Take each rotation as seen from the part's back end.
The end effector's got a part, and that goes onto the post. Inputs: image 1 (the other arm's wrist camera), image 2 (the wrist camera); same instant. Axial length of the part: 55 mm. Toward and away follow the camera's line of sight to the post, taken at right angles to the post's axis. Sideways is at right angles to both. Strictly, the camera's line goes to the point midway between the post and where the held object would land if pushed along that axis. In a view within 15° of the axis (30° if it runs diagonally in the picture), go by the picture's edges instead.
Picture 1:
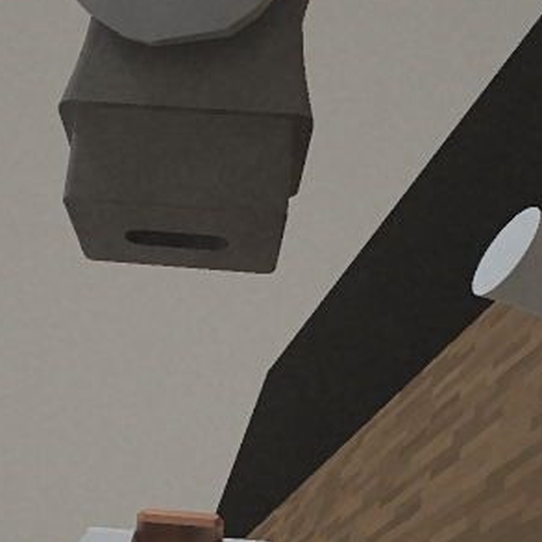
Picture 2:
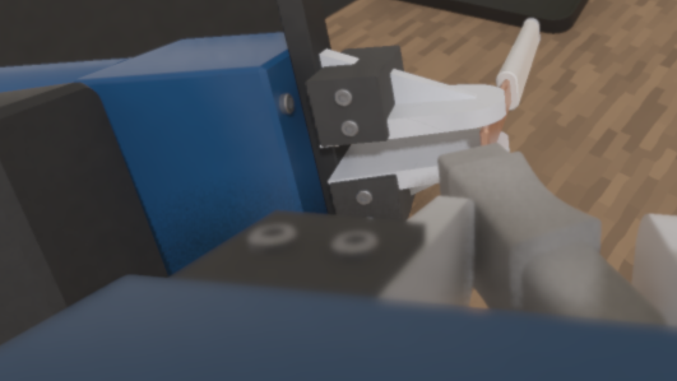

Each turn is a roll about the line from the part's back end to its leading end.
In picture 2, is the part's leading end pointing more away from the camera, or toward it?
Away
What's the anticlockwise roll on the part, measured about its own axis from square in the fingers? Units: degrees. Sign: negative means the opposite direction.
3.8
